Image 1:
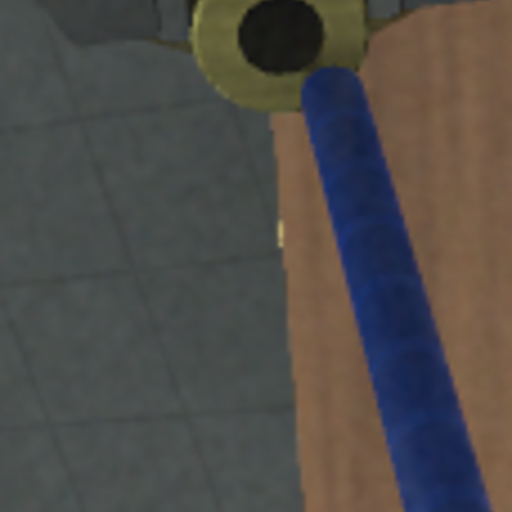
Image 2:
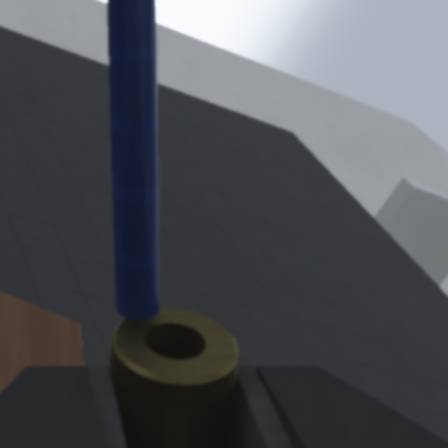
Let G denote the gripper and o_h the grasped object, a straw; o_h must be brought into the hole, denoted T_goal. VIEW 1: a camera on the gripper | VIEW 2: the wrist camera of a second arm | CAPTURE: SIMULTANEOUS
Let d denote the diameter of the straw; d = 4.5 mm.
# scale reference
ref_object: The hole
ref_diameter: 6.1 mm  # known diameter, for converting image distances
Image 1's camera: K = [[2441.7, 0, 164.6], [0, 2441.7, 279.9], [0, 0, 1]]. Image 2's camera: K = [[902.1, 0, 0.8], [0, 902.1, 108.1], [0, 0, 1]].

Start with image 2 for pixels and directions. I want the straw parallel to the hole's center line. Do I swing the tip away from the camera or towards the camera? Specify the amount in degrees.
Away, 2°

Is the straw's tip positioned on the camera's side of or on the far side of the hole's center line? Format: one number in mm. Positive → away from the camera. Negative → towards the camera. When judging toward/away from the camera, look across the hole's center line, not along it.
4

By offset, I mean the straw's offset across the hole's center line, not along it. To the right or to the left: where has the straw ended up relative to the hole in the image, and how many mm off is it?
To the left, 4 mm

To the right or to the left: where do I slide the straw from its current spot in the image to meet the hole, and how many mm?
To the right, 4 mm

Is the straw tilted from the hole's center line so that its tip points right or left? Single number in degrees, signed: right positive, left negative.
4

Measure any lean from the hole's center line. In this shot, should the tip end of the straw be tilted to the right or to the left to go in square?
It should be tilted to the left.

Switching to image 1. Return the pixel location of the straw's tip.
(332, 95)

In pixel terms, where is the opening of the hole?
(281, 35)

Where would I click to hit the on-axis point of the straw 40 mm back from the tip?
(425, 428)

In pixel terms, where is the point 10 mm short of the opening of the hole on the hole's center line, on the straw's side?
(287, 97)

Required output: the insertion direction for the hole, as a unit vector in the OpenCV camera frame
[0.00, -0.50, 0.87]

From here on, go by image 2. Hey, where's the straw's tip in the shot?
(137, 307)

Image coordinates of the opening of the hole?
(174, 340)

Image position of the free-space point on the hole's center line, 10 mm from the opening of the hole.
(182, 252)

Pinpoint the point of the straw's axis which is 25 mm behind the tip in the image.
(132, 77)

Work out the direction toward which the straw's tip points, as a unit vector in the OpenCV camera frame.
[0.07, 0.95, 0.32]

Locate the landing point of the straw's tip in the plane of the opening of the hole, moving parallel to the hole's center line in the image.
(137, 313)

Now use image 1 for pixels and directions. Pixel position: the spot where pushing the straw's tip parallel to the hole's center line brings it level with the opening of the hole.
(331, 90)
